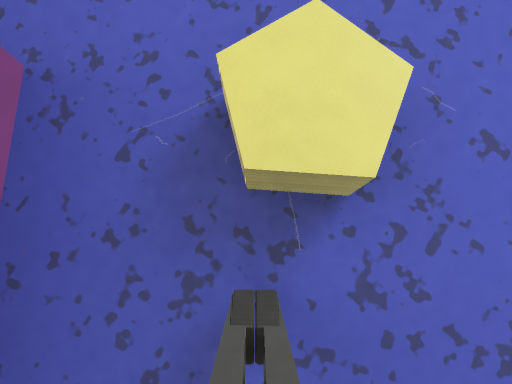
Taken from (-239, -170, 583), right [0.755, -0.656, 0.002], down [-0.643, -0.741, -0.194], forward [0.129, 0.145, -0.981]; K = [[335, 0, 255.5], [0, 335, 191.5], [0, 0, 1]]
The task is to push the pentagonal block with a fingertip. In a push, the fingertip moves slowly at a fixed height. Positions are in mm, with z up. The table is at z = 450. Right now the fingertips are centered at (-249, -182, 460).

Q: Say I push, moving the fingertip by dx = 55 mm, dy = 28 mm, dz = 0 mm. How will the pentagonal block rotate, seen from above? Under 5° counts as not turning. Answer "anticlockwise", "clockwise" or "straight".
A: anticlockwise

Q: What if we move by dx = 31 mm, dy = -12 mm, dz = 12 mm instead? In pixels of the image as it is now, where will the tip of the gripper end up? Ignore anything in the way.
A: (352, 273)

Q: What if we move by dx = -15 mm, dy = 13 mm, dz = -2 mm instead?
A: (200, 304)

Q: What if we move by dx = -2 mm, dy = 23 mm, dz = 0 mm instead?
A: (208, 257)
